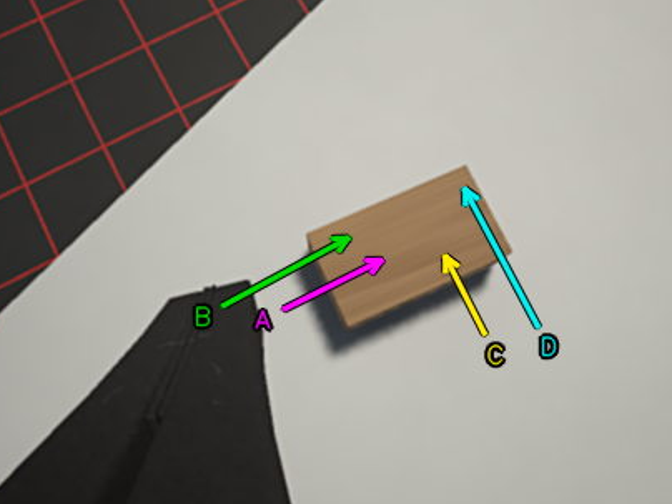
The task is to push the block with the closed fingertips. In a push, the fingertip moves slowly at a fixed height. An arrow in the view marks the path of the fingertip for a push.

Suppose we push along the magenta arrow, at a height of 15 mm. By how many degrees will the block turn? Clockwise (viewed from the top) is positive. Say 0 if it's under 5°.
0
